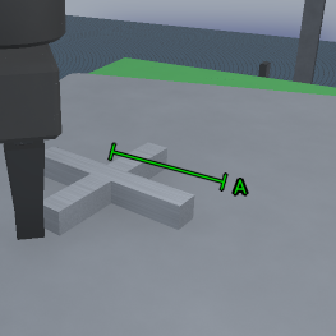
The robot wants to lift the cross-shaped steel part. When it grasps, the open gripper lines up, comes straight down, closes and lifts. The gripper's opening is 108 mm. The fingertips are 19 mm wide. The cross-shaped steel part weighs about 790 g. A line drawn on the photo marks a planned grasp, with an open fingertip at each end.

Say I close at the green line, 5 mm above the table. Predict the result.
It swings in the fingers, since they grip too far from its center of mass.
